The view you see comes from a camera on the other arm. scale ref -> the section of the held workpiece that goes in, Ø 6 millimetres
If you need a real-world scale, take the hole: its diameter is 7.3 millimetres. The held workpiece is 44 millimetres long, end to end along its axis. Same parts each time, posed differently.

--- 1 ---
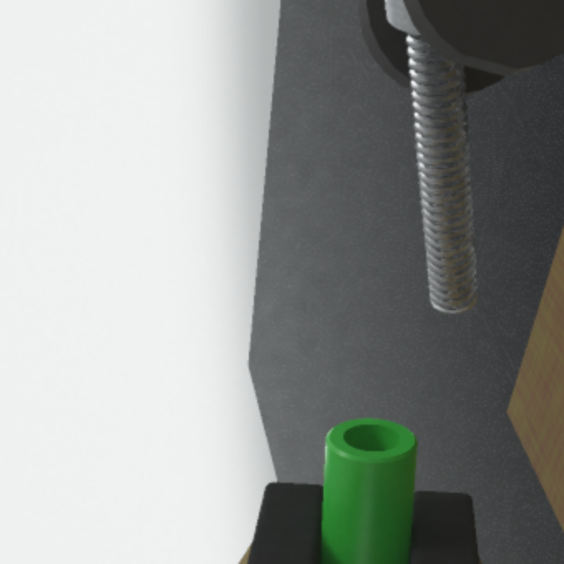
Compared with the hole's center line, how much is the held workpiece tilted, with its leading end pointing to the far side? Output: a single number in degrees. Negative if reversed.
22
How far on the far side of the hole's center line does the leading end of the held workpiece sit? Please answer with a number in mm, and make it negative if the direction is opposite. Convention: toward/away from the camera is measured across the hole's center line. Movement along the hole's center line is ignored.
4.8
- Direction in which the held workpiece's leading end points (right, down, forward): [0.09, 0.76, 0.65]

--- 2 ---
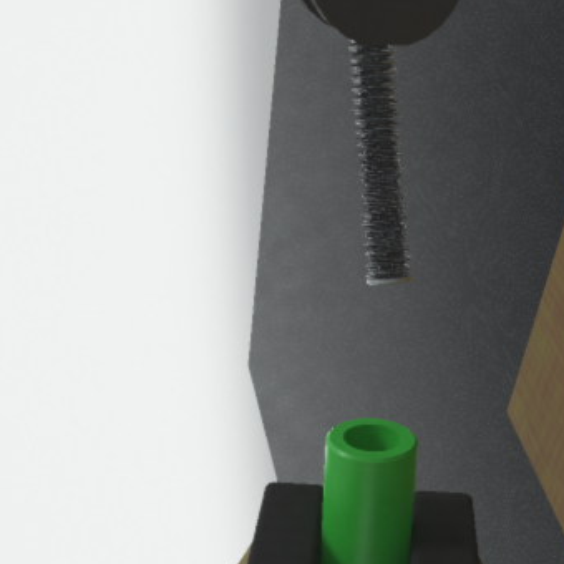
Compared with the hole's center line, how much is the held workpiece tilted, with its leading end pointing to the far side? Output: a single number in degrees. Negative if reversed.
-14
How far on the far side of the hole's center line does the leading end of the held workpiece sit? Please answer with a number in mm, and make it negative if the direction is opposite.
8.0
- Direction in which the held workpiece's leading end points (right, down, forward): [0.08, 0.99, 0.08]

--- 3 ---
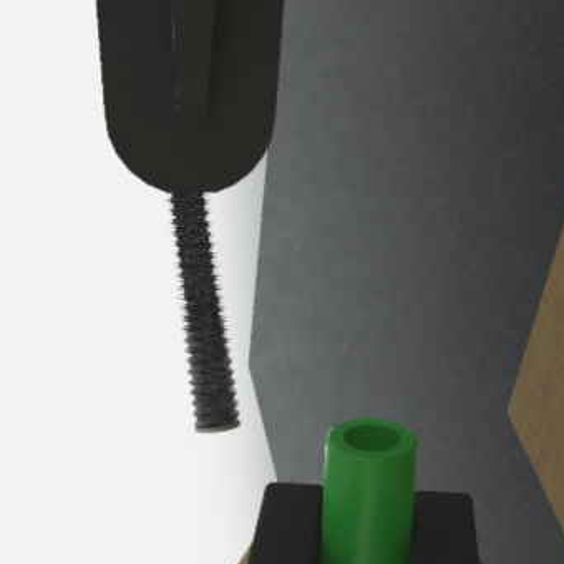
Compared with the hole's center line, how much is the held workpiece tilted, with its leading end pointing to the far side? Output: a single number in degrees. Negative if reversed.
-16
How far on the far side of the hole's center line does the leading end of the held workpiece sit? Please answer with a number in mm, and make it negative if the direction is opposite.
-0.5
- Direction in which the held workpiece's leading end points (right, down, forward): [0.12, 0.99, 0.06]

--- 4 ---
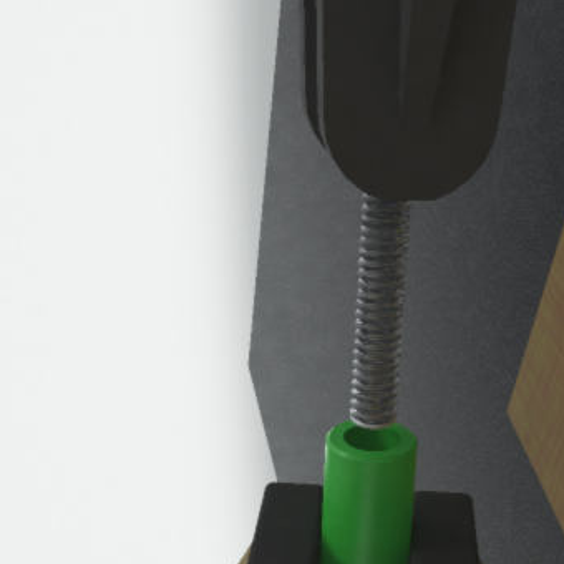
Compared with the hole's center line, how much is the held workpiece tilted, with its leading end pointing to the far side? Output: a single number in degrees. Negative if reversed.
0
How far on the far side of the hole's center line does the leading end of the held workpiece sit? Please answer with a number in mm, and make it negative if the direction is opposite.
0.0
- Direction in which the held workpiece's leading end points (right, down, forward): [-0.06, 0.95, 0.32]
